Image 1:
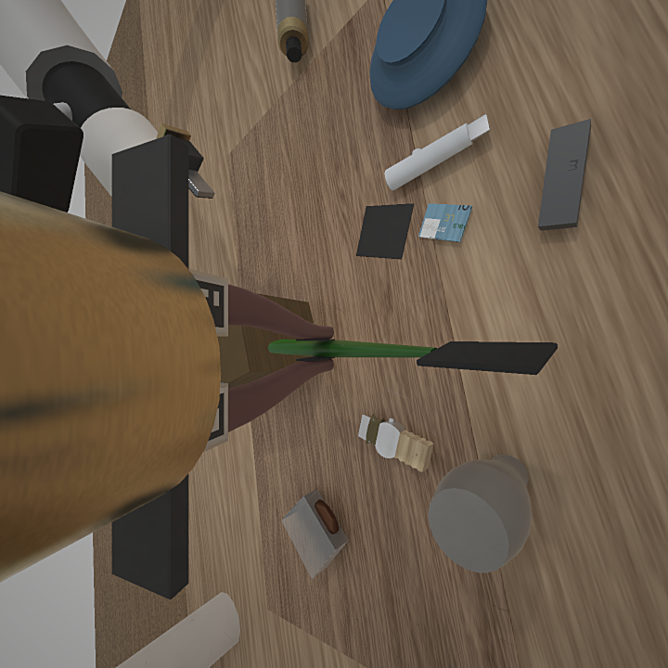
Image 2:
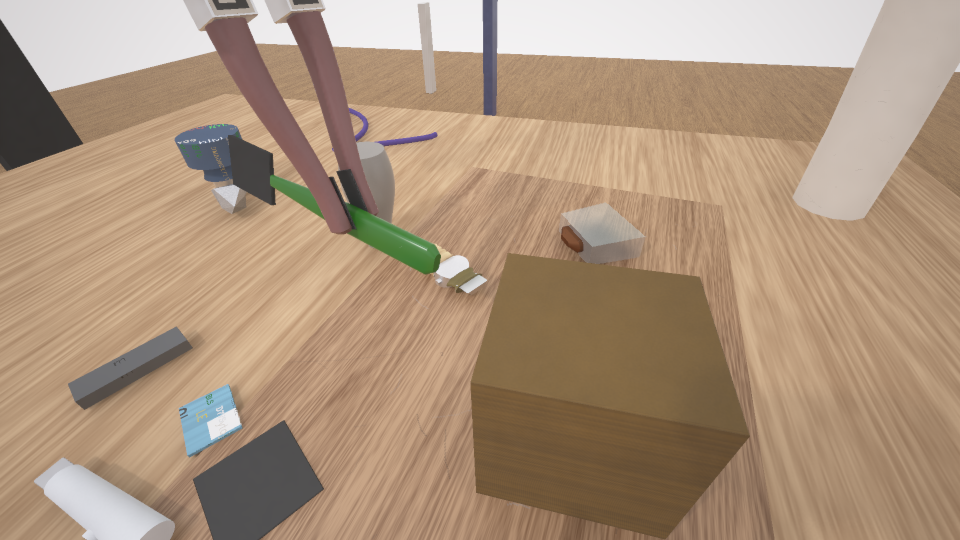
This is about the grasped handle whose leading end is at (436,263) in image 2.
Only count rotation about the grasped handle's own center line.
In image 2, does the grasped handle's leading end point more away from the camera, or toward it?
Toward

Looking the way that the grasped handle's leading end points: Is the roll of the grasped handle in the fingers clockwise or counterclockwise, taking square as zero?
Counterclockwise
